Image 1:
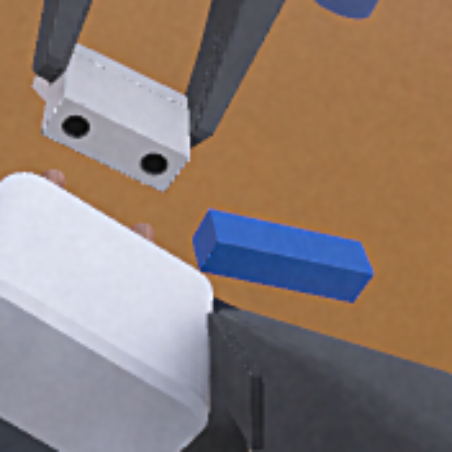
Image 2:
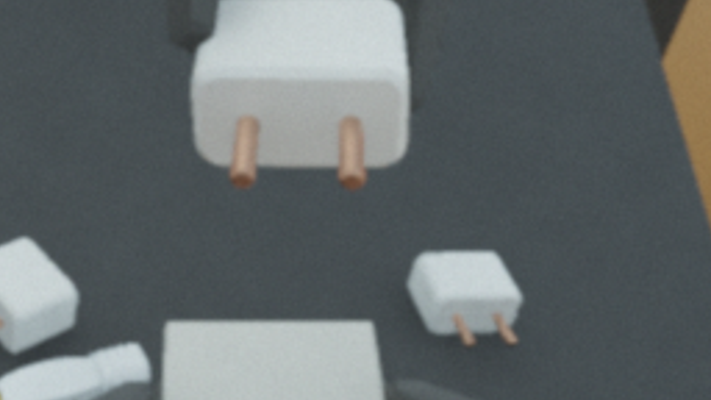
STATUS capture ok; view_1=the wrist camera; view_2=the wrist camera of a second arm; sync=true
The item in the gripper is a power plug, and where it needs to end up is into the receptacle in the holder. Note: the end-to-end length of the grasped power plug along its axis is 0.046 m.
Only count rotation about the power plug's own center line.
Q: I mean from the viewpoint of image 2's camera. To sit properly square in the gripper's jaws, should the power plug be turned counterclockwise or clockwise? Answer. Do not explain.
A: clockwise
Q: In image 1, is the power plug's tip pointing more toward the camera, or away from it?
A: away
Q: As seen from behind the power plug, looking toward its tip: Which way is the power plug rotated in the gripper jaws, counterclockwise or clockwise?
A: clockwise
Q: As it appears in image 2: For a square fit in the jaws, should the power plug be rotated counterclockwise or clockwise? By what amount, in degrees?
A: clockwise, 30°
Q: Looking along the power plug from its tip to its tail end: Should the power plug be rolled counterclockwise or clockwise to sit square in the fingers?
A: clockwise
